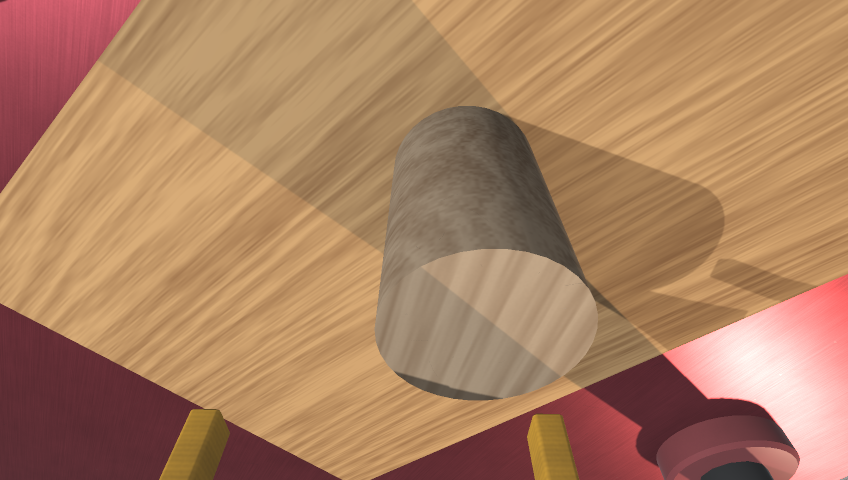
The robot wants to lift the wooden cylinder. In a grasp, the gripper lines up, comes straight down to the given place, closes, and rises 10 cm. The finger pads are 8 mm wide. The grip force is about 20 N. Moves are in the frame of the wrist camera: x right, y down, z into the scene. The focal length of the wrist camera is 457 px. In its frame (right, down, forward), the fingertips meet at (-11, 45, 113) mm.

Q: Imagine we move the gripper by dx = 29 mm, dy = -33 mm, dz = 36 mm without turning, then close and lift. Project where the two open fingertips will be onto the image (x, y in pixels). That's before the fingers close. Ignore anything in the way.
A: (363, 276) and (594, 279)

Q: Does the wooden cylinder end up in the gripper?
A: Yes.
